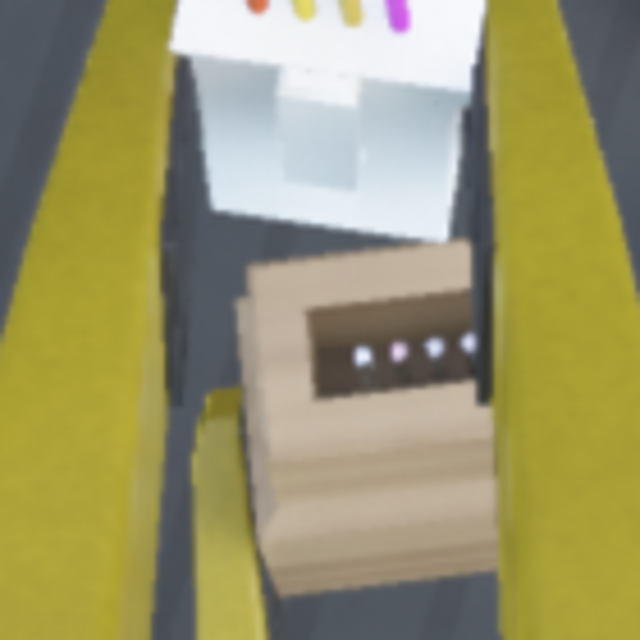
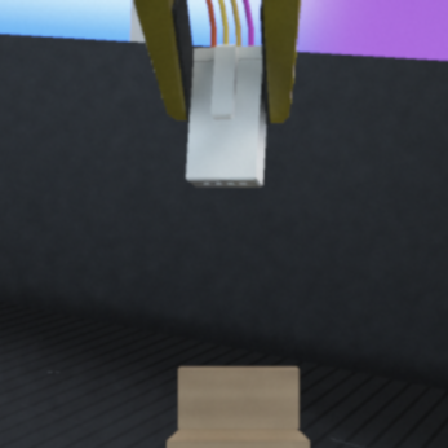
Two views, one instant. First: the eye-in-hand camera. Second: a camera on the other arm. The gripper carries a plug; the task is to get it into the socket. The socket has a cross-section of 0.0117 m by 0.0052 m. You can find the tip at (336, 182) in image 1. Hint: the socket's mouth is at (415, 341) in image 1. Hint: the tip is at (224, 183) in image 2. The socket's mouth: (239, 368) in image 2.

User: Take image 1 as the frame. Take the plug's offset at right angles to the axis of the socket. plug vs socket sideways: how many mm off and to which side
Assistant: 2.3 mm, left
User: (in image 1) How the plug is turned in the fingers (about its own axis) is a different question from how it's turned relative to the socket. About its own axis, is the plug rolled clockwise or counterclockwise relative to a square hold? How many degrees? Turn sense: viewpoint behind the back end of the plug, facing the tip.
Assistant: Clockwise, 9°
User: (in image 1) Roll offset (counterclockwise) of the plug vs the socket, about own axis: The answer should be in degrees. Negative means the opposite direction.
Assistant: -15
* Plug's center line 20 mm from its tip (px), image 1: (329, 17)
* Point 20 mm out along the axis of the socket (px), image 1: (393, 222)
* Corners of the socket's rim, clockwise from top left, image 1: (304, 308), (515, 282), (528, 375), (313, 401)
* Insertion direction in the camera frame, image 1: [0.07, 0.47, 0.88]
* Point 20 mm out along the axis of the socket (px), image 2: (239, 239)
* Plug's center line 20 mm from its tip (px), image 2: (232, 55)
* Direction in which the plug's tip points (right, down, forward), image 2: [-0.06, 1.00, -0.04]
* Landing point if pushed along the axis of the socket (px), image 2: (224, 368)
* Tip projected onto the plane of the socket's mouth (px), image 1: (375, 357)
